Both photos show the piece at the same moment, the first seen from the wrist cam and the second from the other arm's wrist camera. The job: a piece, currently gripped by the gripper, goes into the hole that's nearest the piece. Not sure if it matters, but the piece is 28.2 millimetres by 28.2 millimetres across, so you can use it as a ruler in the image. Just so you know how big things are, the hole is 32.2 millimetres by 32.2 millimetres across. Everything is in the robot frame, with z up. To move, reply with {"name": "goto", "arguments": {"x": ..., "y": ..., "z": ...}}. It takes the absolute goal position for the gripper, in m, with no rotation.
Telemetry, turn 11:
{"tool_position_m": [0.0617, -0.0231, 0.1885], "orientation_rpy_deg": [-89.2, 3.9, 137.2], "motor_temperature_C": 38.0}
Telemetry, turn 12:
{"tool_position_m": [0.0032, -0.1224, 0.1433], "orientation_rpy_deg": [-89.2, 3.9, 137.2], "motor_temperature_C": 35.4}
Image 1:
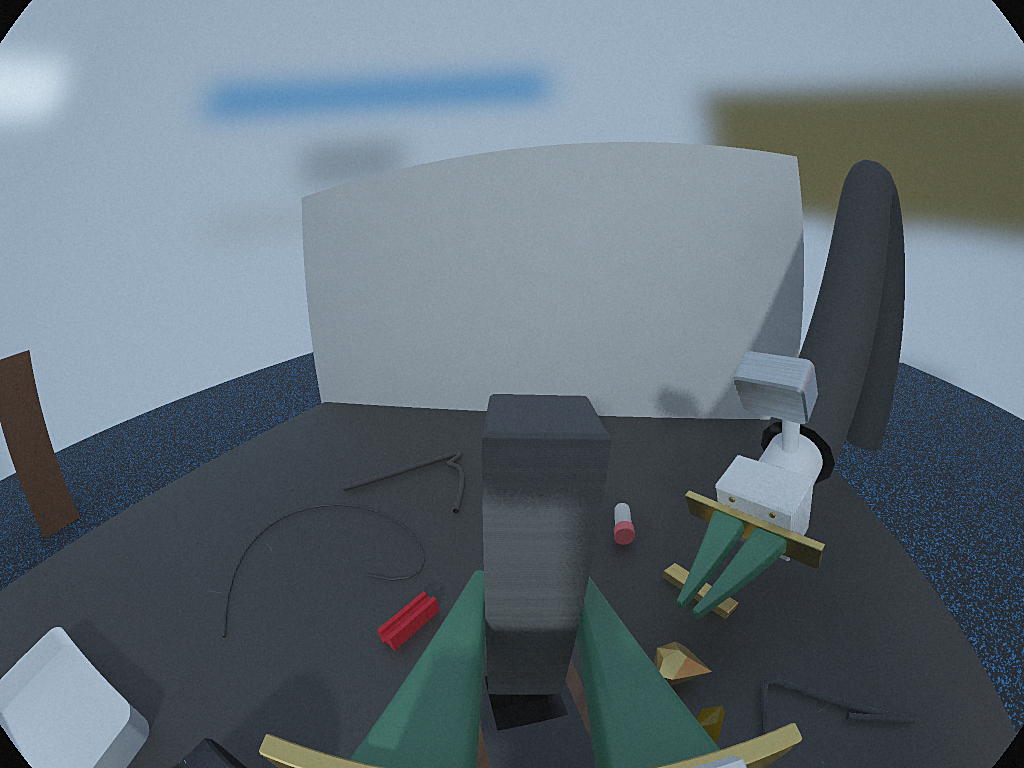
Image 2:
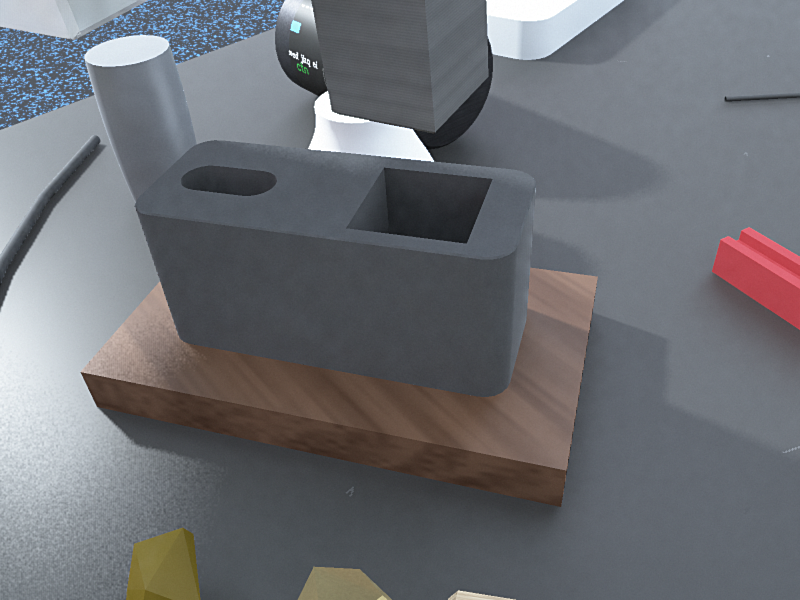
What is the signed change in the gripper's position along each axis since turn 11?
[-0.0585, -0.0993, -0.0452]

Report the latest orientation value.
[-89.2, 3.9, 137.2]
